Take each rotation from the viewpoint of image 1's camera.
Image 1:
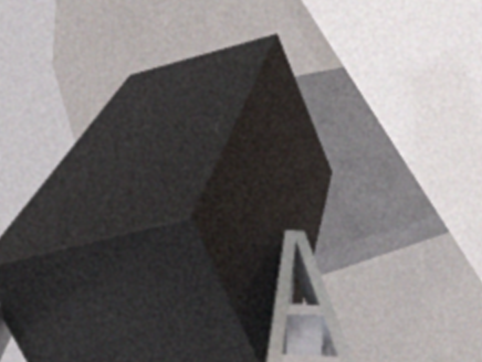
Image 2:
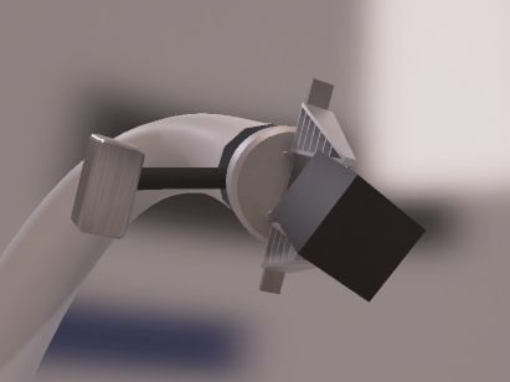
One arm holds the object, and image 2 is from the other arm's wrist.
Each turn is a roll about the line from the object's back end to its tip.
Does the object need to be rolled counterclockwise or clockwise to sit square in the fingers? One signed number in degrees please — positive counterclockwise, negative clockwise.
-21
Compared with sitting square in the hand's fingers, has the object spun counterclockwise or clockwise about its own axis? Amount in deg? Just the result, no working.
21 deg counterclockwise
